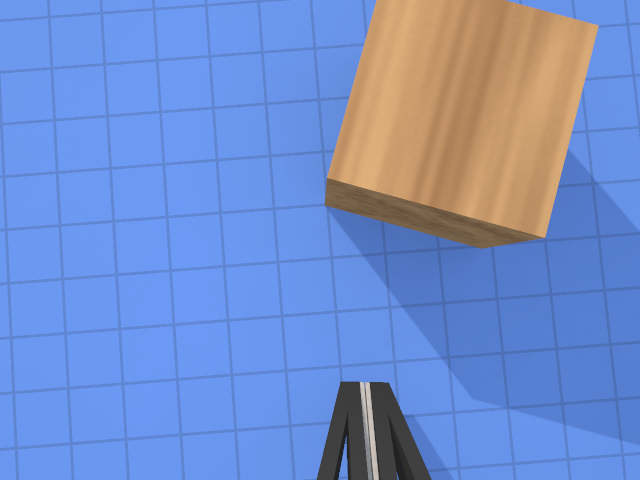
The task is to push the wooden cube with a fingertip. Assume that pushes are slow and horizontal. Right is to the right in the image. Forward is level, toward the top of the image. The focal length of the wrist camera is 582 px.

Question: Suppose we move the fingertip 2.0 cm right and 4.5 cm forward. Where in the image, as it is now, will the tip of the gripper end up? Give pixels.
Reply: (456, 173)

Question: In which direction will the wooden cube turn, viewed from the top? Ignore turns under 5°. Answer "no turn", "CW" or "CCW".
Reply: CCW
